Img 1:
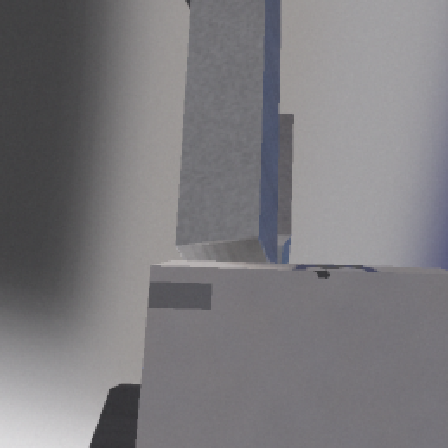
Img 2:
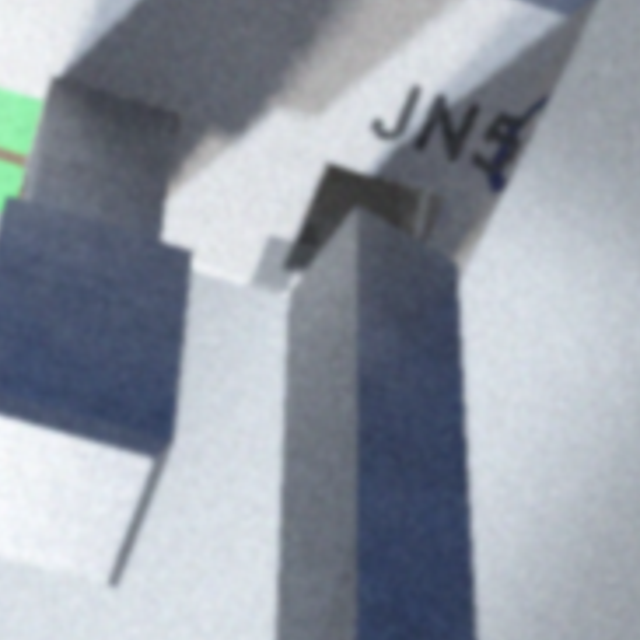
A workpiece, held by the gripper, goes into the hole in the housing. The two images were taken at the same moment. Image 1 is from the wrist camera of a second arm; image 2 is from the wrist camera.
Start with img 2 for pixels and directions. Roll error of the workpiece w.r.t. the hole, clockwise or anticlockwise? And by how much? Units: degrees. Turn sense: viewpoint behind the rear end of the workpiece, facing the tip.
Clockwise, 14°

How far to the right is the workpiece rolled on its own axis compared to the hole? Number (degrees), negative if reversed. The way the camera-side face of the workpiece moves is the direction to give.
14

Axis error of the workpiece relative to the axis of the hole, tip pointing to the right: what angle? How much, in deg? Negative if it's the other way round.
0

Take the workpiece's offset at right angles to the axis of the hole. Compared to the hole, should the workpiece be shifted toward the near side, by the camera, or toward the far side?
Toward the near side, 1.5 mm.

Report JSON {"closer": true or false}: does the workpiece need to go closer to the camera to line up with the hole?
{"closer": true}

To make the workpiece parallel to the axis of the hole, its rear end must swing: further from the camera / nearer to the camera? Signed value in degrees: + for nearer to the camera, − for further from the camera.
1
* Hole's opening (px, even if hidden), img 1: [236, 297]
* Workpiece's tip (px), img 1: [227, 265]
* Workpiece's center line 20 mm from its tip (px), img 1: [233, 121]
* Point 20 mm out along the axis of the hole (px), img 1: [243, 151]
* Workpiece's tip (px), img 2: [372, 277]
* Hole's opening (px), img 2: [365, 234]
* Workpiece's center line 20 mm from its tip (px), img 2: [373, 448]
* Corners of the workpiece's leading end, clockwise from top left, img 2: [357, 203], [458, 262], [387, 346], [288, 292]
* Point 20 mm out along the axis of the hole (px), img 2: [364, 397]
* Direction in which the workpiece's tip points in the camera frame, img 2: [0.06, -0.77, 0.64]
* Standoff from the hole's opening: 3.5 mm
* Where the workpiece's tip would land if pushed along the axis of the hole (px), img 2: [372, 250]
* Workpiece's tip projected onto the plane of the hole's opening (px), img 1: [226, 292]
